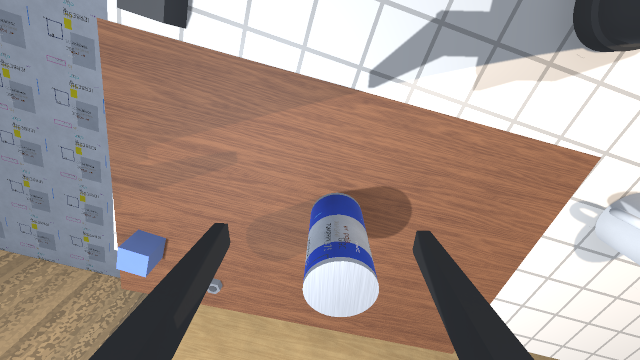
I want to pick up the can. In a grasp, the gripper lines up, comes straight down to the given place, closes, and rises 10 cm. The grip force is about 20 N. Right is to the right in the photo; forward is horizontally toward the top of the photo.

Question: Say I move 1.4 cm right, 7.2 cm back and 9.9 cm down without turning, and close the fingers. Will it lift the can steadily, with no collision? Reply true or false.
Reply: false

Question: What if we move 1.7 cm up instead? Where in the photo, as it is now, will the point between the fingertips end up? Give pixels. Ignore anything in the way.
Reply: (320, 266)

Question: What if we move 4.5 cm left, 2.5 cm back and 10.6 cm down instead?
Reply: (270, 182)

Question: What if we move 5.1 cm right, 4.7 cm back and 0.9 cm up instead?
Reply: (433, 336)

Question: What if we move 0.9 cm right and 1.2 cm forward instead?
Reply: (343, 212)

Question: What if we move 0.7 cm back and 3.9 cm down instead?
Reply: (322, 203)

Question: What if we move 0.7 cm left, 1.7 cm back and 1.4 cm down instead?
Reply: (306, 248)

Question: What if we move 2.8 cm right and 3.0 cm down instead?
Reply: (376, 201)
